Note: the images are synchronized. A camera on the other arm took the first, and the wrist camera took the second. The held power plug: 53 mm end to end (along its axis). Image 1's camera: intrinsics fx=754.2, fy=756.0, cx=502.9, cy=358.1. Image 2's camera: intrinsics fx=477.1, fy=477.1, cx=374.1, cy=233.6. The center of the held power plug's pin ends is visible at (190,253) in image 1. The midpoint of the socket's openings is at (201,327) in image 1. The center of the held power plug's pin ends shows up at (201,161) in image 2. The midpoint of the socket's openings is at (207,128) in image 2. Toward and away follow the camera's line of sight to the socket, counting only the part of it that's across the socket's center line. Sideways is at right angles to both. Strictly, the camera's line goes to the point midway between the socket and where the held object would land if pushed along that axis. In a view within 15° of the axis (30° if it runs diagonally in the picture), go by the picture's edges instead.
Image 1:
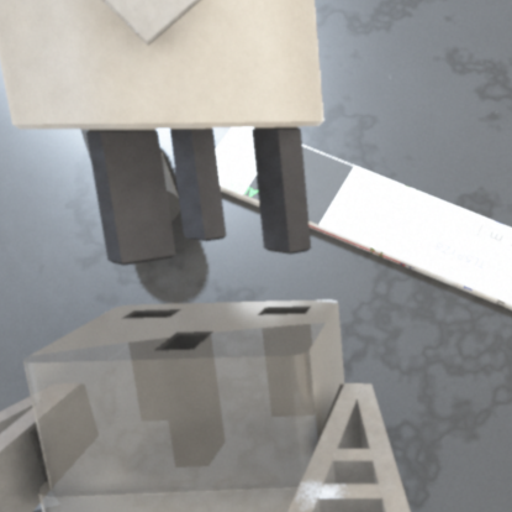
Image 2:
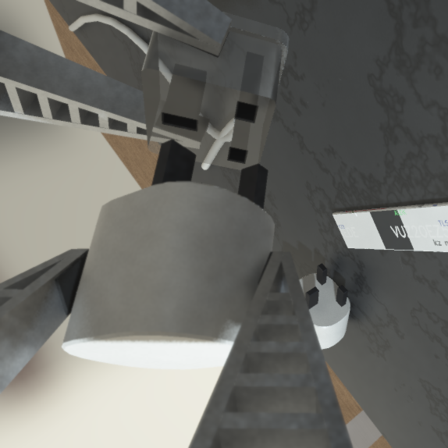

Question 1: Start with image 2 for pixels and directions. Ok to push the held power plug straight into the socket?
Not yet. Turn the held power plug 41 deg anticlockwise, as seen from its back end. Then push it straight in.

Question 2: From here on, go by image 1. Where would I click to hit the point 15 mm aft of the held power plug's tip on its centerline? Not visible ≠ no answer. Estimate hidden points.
(176,150)

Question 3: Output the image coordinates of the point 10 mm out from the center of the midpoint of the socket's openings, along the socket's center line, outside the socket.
(192,263)

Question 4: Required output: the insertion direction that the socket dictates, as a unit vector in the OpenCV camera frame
[0.01, 0.95, 0.30]

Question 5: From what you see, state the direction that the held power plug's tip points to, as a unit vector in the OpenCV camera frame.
[0.01, 0.95, 0.31]

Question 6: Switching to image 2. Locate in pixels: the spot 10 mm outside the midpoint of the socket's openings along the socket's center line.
(202,157)

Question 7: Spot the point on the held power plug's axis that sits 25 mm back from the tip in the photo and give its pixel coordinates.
(185,244)

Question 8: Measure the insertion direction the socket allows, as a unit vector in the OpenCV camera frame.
[0.01, -0.90, 0.43]

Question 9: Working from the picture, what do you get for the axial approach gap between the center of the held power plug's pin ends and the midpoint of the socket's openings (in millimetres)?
11.6

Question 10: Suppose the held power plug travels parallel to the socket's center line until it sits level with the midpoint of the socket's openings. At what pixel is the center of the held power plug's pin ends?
(207,128)

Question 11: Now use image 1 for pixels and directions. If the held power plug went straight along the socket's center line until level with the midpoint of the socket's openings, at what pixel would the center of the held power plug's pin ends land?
(200,327)
